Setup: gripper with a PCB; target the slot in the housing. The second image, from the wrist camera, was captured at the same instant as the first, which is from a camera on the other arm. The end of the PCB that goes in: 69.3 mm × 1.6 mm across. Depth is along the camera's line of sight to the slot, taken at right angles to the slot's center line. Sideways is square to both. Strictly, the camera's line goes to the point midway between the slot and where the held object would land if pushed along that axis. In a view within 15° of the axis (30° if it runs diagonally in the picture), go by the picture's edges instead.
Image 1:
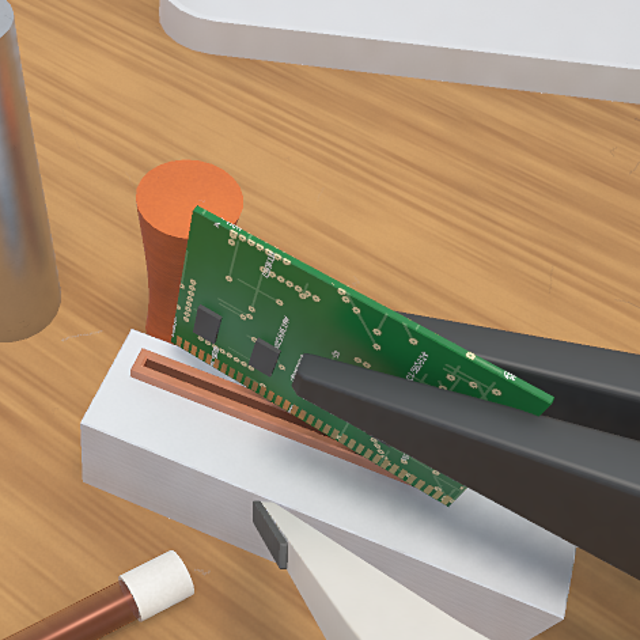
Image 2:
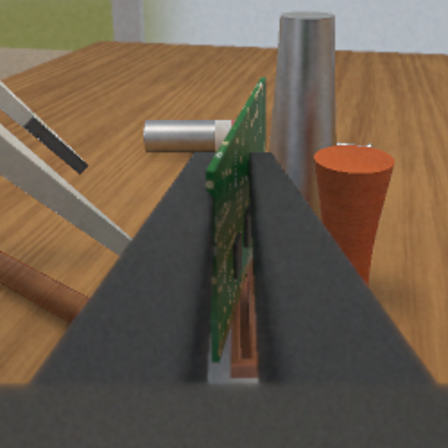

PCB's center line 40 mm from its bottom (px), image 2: x=242, y=128
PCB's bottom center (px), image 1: x=304, y=418
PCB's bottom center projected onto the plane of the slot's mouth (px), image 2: x=244, y=277

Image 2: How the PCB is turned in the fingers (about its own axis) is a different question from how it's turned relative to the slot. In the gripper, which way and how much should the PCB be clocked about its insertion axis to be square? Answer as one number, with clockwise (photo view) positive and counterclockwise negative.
-11°

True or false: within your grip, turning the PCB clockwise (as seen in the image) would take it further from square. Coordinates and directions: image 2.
True
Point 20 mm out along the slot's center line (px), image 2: x=243, y=202
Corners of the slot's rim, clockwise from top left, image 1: x=150, y=358, x=444, y=470, x=441, y=479, x=146, y=365
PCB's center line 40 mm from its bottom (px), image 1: x=356, y=310

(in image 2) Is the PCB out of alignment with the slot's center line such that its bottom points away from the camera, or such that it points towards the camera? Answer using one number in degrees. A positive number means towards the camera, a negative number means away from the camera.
-1
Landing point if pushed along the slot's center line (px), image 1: x=303, y=420

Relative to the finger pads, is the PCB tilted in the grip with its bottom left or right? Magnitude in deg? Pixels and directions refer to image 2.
Right, 1°

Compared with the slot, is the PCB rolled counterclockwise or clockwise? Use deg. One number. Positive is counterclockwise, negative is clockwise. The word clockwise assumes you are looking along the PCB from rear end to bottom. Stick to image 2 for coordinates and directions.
-11

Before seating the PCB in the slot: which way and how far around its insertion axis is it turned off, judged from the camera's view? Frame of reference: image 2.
clockwise 11°
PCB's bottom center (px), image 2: x=244, y=273
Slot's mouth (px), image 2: x=243, y=271
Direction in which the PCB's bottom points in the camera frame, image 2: [0.02, 0.94, 0.35]

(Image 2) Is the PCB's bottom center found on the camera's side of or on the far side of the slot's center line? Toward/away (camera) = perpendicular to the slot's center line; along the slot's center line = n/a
Camera's side

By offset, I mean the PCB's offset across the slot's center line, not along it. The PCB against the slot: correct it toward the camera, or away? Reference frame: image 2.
away
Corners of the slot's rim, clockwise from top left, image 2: x=238, y=214, x=245, y=214, x=250, y=355, x=240, y=355
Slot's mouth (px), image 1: x=290, y=416
